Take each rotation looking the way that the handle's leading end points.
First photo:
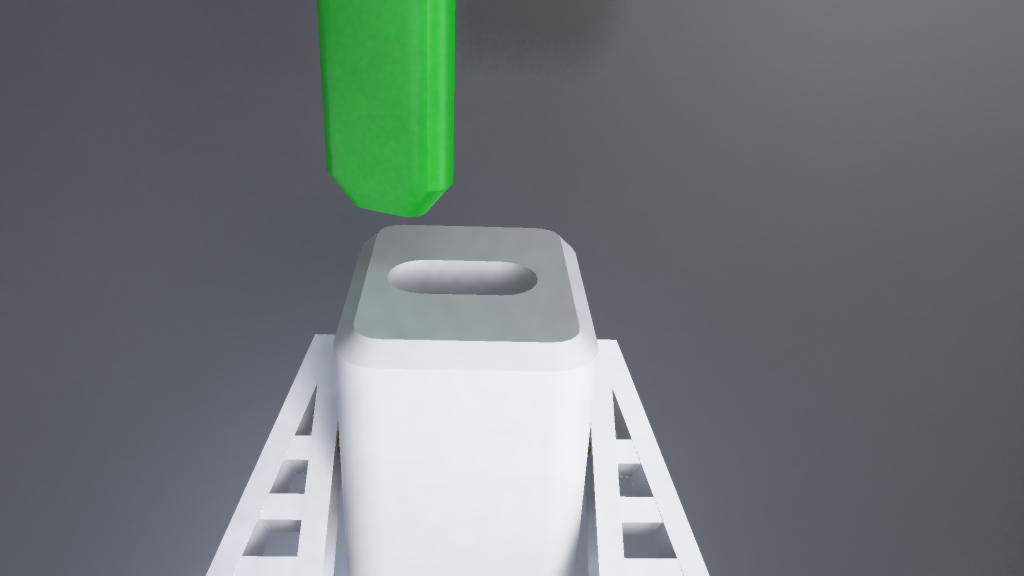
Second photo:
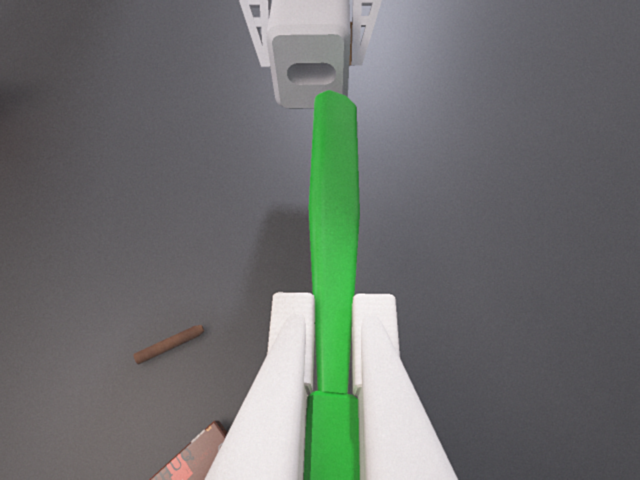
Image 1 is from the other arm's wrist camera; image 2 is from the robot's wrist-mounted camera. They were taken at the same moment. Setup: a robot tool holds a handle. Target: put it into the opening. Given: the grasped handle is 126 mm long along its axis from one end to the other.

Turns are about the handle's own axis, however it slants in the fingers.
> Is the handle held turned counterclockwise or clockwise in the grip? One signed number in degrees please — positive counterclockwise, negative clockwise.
-24
